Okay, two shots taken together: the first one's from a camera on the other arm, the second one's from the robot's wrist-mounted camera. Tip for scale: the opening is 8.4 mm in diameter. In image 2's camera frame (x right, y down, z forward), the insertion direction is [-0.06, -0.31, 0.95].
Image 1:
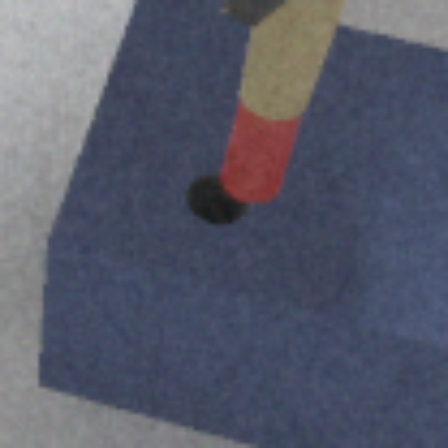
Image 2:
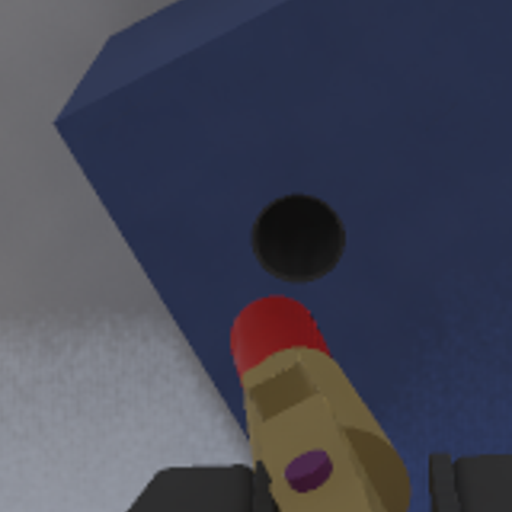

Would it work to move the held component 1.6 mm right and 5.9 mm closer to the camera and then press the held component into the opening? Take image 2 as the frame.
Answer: No. Tilt the held component's rear end 9 degrees left and 4 degrees farther from the camera, pivoting on its leading end. Then make that move, and guide it straight in.
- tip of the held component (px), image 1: x=249, y=183
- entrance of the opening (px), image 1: x=217, y=199
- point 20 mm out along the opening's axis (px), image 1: x=236, y=109
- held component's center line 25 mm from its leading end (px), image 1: x=289, y=38
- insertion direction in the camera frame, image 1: [-0.02, 0.57, 0.82]
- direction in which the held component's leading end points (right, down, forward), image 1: [-0.09, 0.69, 0.72]
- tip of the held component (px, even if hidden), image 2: x=273, y=336
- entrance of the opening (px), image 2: x=298, y=238
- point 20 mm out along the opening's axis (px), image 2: x=293, y=314
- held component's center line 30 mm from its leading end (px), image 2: x=324, y=467
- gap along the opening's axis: 11.1 mm
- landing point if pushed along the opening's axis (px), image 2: x=277, y=293
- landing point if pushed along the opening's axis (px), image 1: x=238, y=230
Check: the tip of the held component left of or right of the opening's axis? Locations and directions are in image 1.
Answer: right
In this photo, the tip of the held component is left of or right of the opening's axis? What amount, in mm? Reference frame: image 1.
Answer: right, 3.8 mm
